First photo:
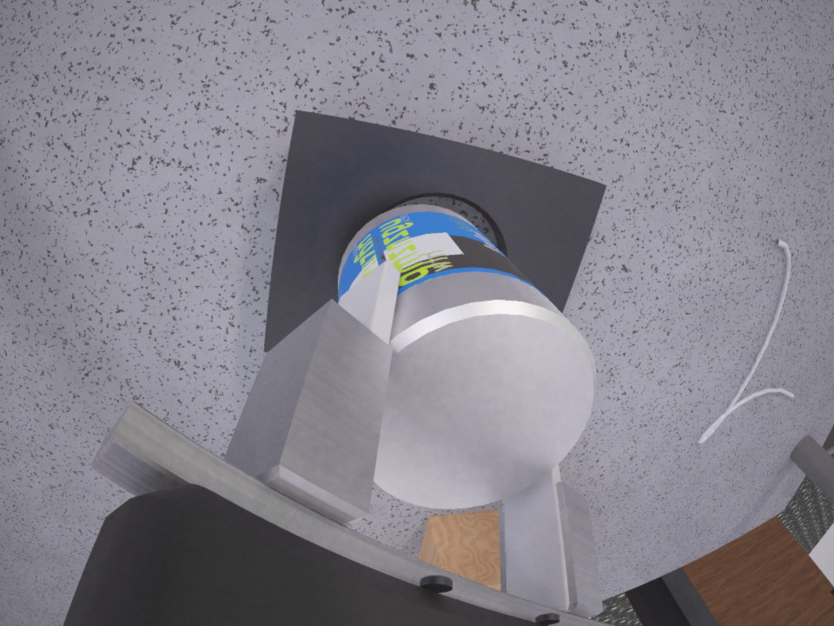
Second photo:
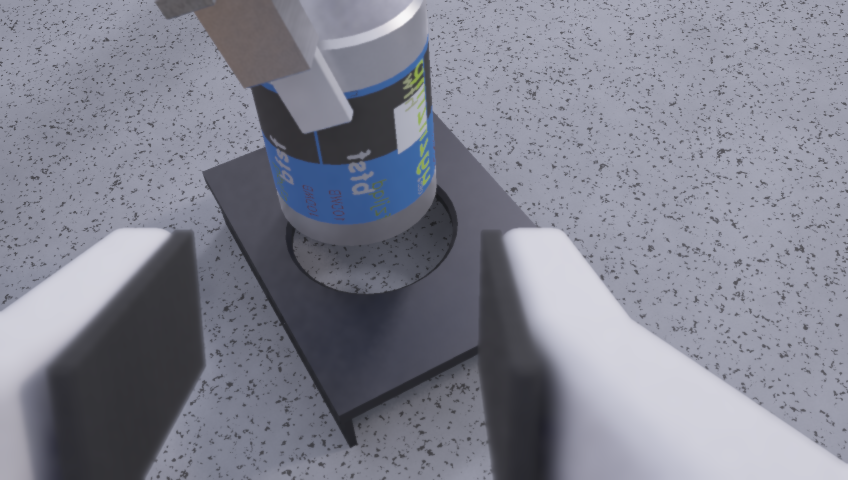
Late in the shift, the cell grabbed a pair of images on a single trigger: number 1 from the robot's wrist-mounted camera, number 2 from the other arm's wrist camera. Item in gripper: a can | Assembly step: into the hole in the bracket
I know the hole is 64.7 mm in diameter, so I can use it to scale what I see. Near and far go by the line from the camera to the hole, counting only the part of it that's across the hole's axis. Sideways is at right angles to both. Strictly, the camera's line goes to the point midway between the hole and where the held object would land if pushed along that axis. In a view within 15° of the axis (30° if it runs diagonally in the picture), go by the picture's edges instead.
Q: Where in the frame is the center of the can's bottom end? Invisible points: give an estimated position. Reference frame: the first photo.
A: (416, 279)
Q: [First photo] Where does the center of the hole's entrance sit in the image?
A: (431, 272)
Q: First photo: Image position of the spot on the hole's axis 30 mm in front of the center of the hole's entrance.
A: (449, 302)
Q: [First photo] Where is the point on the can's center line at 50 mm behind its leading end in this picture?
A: (444, 342)
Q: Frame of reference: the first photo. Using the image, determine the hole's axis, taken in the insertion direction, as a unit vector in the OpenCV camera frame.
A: [-0.19, -0.45, 0.87]
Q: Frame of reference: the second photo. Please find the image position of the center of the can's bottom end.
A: (358, 190)
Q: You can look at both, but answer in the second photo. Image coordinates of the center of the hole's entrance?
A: (371, 225)
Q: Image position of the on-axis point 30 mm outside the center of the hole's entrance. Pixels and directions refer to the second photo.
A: (364, 172)
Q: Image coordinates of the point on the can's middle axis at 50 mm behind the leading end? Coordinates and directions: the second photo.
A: (342, 88)
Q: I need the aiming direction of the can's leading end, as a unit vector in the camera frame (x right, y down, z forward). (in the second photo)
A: [0.05, 0.67, 0.74]
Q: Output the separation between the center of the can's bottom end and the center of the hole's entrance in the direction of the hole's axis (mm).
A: 11.8 mm
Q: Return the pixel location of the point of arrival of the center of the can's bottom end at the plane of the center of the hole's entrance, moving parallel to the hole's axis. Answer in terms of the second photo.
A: (361, 211)
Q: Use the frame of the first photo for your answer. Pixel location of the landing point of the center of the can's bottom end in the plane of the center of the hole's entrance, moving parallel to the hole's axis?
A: (411, 268)
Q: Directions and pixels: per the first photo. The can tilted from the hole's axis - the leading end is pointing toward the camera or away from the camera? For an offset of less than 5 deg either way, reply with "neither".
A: neither
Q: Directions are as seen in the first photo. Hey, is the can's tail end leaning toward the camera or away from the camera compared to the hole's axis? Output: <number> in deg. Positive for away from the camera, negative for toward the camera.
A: -1
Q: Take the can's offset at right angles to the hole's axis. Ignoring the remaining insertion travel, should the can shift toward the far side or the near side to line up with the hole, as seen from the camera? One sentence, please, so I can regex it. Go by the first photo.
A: It should shift toward the far side.
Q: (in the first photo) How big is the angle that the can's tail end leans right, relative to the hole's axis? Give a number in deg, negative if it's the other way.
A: -1
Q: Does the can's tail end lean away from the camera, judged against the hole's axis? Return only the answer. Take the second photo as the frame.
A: yes
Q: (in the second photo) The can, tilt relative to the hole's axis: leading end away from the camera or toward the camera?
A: toward
